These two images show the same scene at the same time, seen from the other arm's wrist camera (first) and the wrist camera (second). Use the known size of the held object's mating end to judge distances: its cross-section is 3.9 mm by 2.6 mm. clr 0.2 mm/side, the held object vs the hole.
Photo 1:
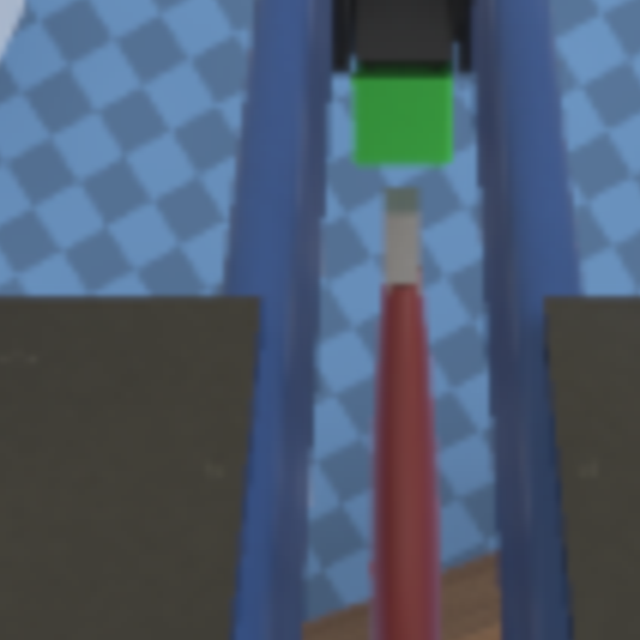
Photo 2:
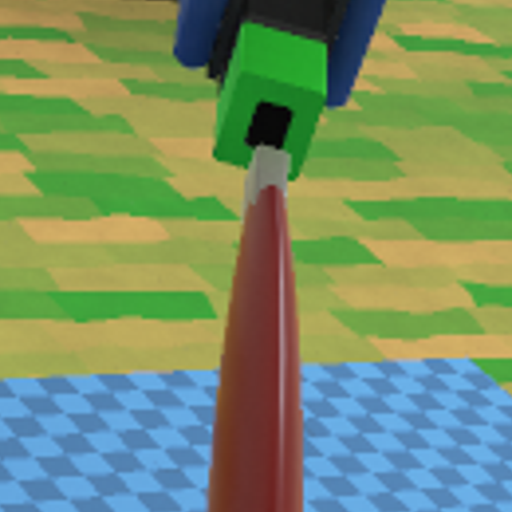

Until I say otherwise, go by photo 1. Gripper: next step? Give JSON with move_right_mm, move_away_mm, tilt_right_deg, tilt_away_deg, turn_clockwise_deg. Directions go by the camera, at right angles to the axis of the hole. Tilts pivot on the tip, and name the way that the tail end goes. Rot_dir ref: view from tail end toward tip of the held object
{"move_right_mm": 0.1, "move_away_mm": 0.1, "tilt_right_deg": 0, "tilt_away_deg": 0, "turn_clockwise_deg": -1}
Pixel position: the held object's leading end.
(401, 199)
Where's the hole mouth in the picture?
(402, 134)
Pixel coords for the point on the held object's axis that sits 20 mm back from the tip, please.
(403, 420)
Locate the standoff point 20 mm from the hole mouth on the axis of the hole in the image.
(402, 360)
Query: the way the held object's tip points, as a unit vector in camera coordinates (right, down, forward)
[-0.01, -0.91, -0.41]
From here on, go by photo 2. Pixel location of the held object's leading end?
(266, 167)
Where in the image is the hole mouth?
(268, 127)
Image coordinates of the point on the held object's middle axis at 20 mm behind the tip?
(260, 335)
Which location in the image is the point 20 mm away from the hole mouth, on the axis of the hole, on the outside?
(260, 286)
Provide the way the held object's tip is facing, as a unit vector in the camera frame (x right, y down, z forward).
[0.02, -0.77, 0.64]
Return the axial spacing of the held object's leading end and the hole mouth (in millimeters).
5.5
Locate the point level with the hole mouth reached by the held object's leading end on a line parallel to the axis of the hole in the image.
(268, 126)
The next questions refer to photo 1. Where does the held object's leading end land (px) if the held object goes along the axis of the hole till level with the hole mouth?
(401, 134)
